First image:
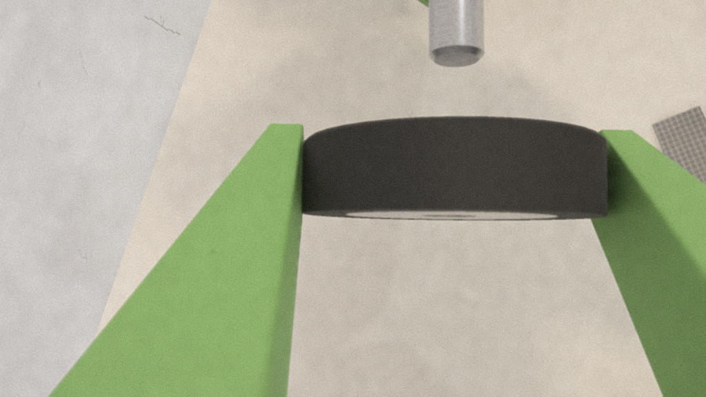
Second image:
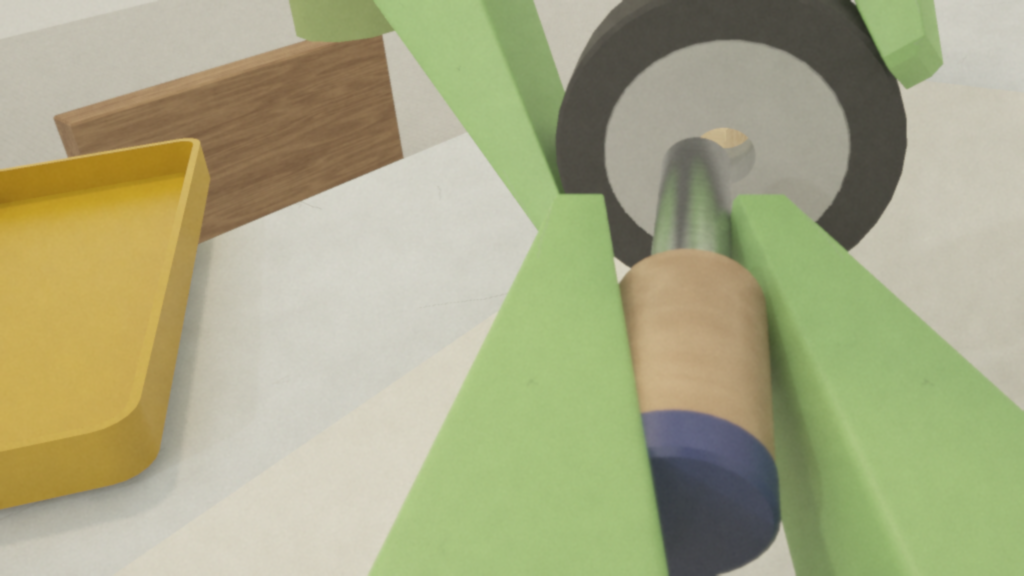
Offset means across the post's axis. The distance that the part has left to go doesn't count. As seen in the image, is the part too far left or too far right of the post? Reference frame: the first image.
Too far left
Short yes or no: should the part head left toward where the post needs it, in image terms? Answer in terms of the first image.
No
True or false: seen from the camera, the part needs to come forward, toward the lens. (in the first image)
True
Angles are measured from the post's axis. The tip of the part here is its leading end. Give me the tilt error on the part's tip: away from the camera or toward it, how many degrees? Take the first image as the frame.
Toward the camera, 3°
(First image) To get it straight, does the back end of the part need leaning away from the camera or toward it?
Toward the camera
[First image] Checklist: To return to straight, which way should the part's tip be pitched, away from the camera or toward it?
The tip should be pitched 3° away from the camera.
